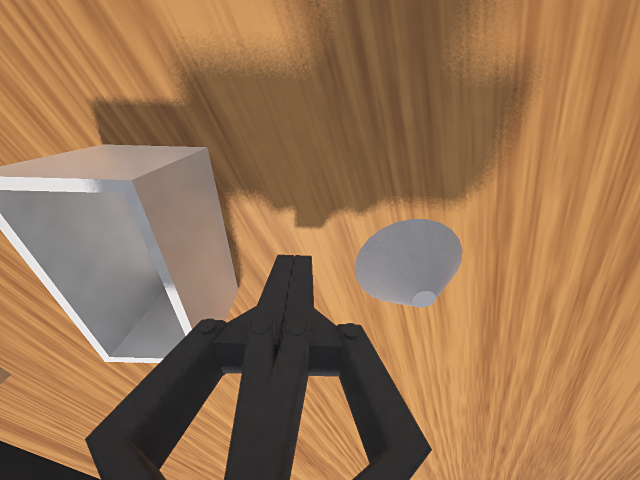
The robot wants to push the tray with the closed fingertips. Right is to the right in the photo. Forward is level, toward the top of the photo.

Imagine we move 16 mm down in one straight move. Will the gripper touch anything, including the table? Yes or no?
No

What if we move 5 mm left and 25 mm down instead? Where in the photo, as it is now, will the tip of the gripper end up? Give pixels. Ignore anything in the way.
[291, 239]

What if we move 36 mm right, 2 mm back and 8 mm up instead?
[377, 284]

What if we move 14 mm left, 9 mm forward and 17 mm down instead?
[267, 232]

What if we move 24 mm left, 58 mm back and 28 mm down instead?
[268, 309]

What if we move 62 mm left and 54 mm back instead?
[192, 342]
